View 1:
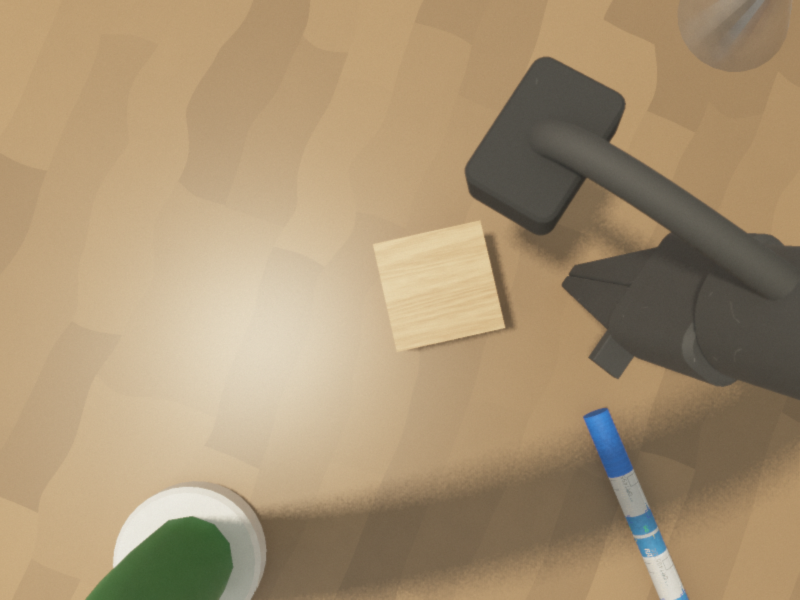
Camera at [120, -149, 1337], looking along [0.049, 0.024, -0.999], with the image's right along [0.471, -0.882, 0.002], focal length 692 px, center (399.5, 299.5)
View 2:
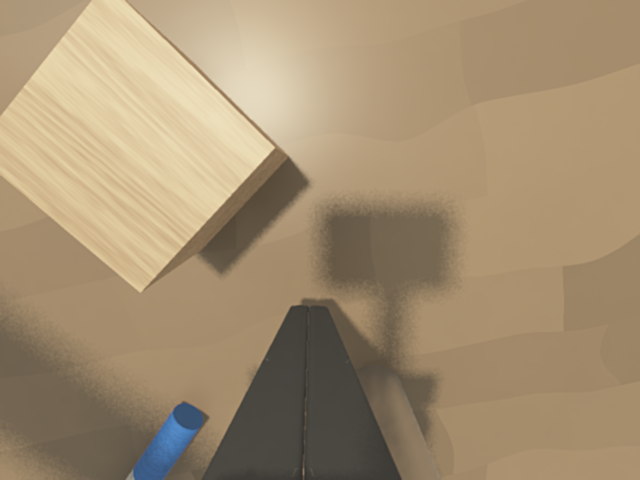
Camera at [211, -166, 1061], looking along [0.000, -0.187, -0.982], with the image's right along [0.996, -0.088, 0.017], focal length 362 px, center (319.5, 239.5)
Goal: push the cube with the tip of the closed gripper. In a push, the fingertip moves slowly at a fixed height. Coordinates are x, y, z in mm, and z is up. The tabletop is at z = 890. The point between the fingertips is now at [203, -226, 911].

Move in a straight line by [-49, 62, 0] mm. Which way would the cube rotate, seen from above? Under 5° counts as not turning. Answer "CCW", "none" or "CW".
CW
